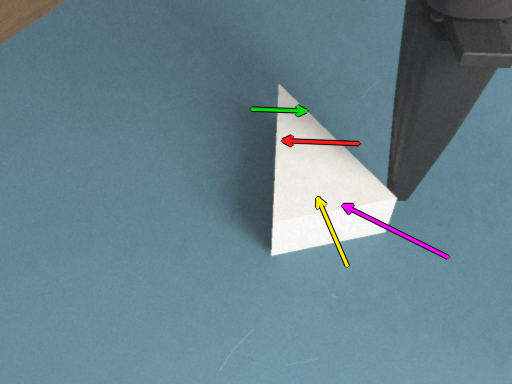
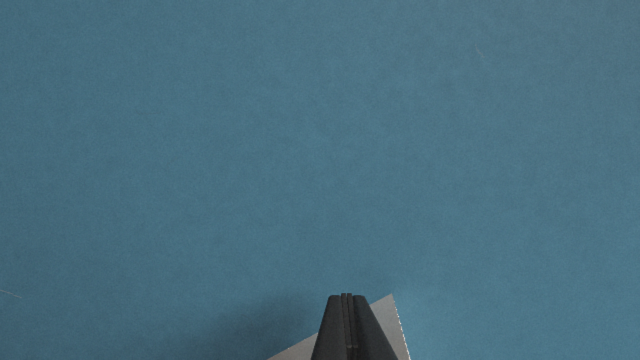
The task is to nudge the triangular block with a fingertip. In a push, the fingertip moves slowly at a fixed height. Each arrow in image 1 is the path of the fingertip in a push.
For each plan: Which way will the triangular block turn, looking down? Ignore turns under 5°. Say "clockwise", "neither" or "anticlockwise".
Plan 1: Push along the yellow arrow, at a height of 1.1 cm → neither
